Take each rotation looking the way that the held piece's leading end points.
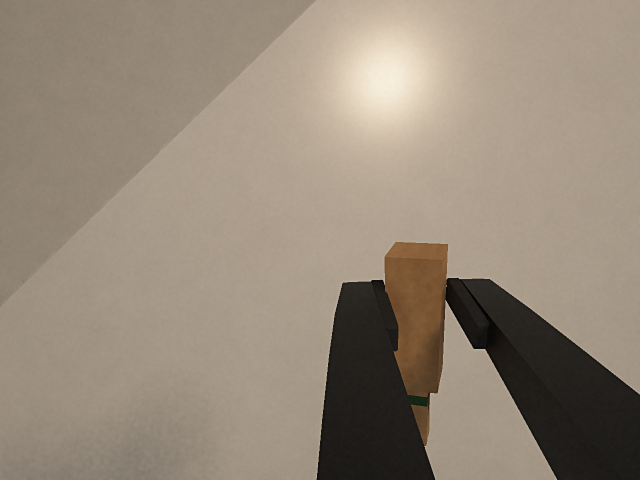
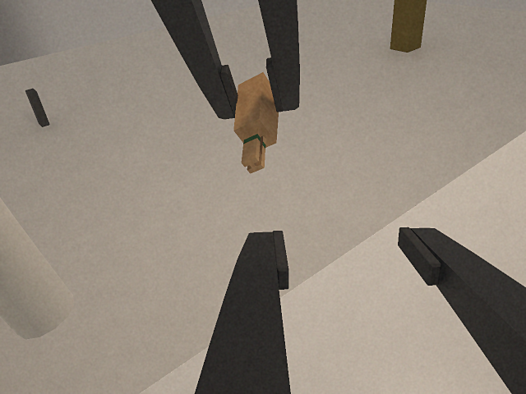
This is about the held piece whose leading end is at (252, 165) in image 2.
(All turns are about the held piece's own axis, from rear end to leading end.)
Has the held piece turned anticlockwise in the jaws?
No
